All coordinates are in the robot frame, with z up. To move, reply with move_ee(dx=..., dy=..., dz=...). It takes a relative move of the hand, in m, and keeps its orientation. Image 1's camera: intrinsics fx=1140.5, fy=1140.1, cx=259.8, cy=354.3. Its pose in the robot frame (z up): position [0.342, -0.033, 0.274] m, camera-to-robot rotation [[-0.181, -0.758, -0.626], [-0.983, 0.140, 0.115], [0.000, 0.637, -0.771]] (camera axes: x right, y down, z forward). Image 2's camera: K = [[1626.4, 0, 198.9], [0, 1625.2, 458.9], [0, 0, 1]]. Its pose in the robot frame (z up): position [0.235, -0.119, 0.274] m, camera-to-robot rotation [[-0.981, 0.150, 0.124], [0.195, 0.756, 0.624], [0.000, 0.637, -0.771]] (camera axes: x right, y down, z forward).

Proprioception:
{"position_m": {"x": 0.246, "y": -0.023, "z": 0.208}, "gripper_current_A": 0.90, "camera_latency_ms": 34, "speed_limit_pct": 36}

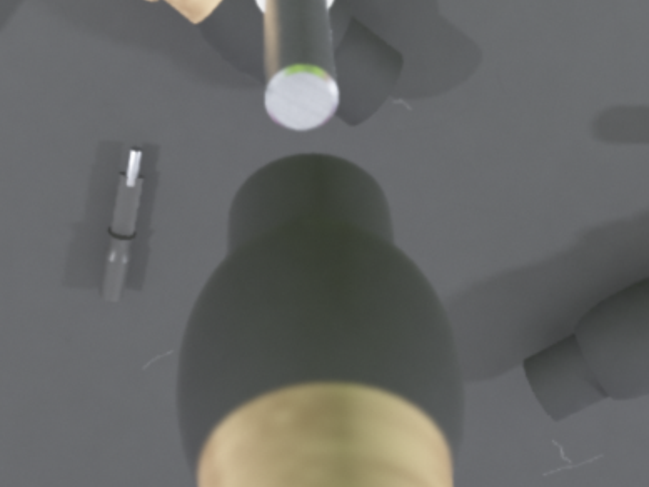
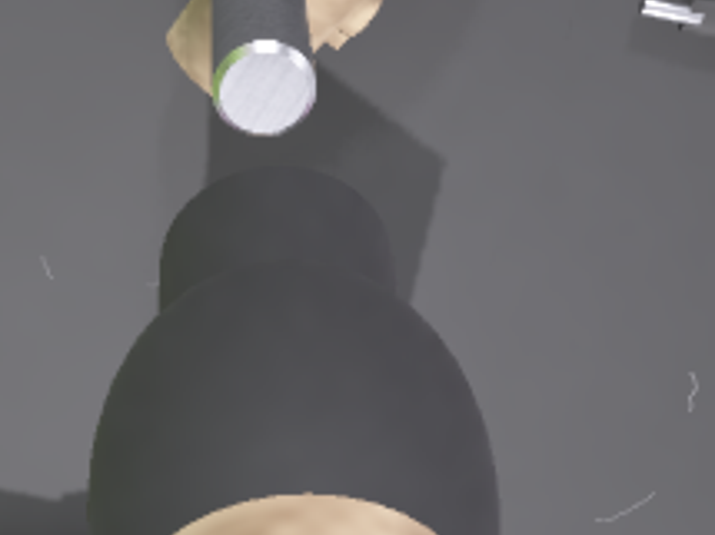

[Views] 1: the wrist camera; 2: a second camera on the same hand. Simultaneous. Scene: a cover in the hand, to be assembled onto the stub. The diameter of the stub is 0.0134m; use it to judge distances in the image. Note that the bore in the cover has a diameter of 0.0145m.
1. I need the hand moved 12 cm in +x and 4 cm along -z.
move_ee(dx=0.120, dy=0.000, dz=-0.040)
